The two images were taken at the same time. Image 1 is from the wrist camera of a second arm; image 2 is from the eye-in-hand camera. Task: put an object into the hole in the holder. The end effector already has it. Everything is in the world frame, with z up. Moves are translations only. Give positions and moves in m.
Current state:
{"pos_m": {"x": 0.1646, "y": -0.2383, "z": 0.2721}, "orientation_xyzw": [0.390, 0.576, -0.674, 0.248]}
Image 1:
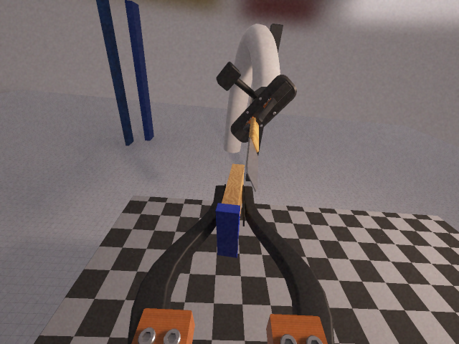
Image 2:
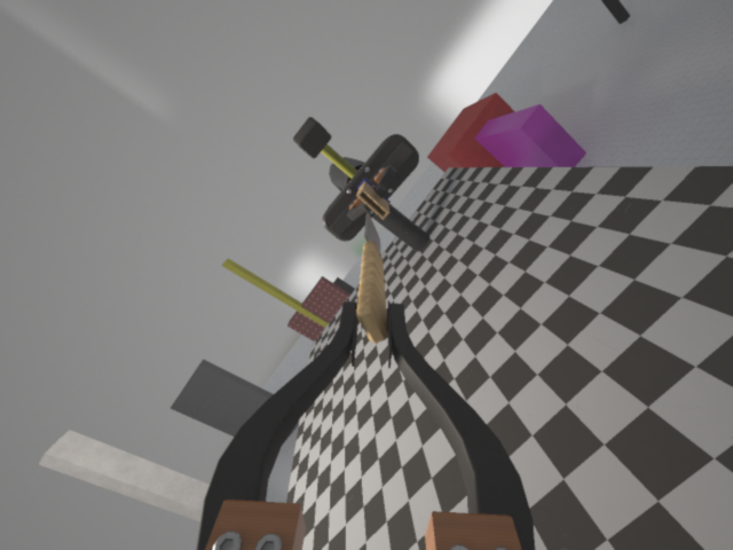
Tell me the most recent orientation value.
[0.390, 0.576, -0.674, 0.248]
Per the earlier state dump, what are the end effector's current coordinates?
{"x": 0.1646, "y": -0.2383, "z": 0.2721}
